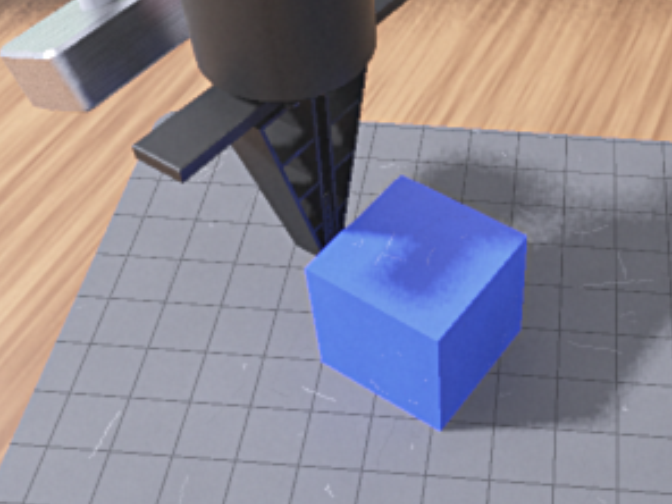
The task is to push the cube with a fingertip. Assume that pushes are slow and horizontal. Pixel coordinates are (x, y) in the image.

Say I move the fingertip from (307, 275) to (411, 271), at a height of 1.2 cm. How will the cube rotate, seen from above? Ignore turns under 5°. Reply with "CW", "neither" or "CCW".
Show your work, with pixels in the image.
In the image, it goes mostly right.
The center of mass is at (420, 301). Projected to the push's height, it's at (422, 327).
The push's line passes above the center of mass.
Pushing right, above the center of mass, turns it clockwise.
Answer: CW
